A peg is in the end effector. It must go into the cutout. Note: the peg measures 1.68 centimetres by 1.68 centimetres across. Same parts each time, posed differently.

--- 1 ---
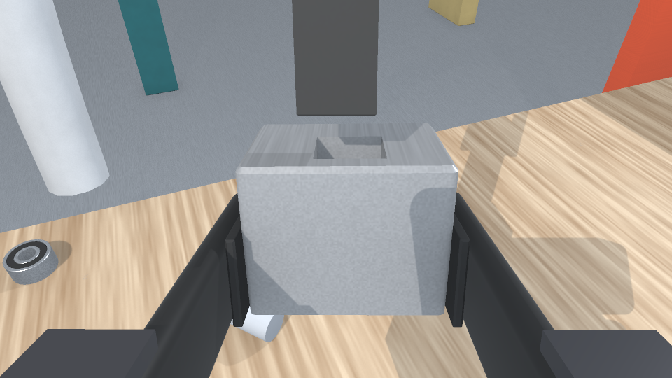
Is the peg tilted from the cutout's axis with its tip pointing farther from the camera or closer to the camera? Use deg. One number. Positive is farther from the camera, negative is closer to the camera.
-3
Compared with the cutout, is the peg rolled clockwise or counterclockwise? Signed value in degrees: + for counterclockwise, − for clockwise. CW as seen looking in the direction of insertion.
-1
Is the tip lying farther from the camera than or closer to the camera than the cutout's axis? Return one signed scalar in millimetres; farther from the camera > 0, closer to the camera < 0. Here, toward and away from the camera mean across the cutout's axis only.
-5.3
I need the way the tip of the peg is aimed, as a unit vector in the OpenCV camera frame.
[0.01, 0.93, 0.36]

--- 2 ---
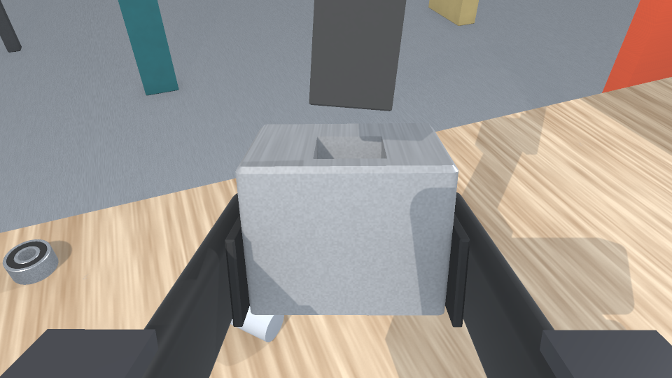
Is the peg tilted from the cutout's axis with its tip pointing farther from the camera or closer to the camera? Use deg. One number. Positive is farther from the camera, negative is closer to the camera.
2
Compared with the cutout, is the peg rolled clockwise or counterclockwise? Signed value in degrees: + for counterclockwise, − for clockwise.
0
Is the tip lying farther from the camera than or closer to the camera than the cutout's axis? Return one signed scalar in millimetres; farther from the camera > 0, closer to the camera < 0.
-8.3
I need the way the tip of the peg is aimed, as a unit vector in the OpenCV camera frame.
[-0.08, 0.90, 0.43]

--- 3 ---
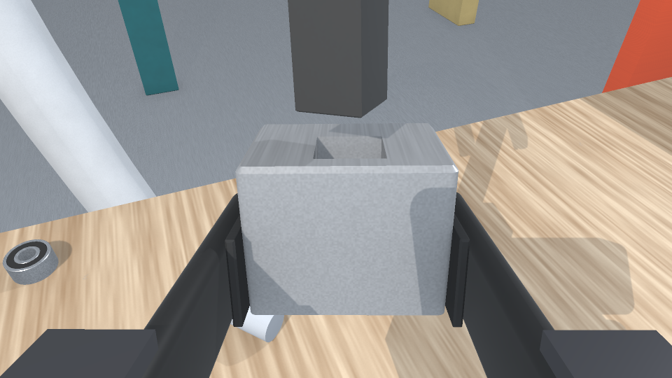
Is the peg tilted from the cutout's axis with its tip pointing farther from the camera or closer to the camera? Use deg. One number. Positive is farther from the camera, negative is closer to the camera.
1
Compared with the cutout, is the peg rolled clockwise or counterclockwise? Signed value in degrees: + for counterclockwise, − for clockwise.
-24
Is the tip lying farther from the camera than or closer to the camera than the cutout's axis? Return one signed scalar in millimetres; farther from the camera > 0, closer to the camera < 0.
2.0
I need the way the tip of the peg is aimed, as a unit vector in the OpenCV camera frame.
[0.03, 0.90, 0.43]

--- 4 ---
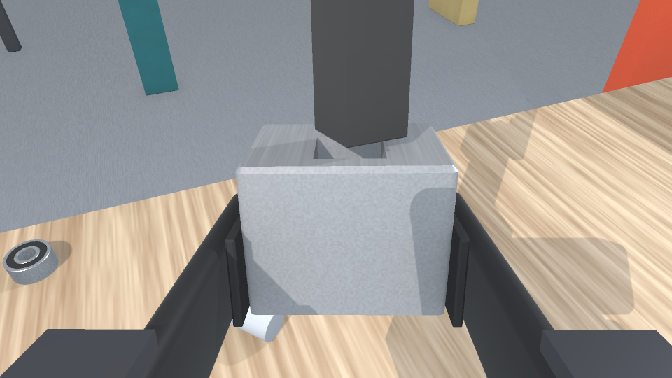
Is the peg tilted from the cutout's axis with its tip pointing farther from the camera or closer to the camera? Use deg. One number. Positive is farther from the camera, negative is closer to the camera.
0
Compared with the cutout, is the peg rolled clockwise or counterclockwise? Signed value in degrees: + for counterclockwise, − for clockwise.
29
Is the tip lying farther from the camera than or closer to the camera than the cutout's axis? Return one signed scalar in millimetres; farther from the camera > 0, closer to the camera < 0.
2.2
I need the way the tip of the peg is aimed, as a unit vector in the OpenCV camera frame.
[0.01, 0.91, 0.40]

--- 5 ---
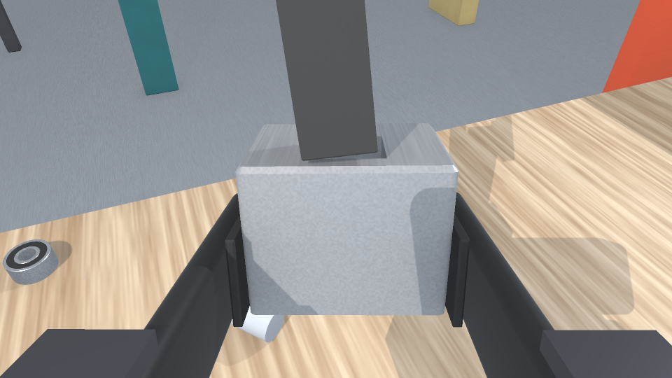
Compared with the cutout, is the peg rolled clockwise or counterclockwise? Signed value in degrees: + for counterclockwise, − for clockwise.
1
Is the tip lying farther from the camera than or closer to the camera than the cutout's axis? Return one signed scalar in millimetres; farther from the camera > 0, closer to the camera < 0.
-5.3
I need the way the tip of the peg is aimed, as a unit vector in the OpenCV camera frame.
[0.12, 0.91, 0.40]
